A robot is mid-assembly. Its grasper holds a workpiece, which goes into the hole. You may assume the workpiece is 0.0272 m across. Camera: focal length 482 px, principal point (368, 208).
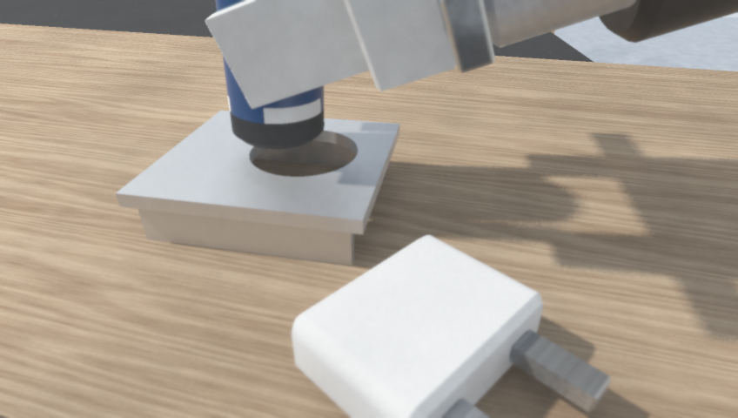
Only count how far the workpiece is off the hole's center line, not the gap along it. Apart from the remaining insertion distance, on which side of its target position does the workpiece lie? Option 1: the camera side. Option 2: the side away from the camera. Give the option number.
2
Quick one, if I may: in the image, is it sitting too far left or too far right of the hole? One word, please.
left
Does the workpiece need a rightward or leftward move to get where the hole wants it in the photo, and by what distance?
Rightward, 6.9 mm
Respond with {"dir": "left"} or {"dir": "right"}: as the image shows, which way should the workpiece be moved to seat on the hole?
{"dir": "right"}
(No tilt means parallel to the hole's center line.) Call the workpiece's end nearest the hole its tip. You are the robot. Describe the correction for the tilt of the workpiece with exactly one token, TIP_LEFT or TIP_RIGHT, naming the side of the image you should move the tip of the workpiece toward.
TIP_RIGHT
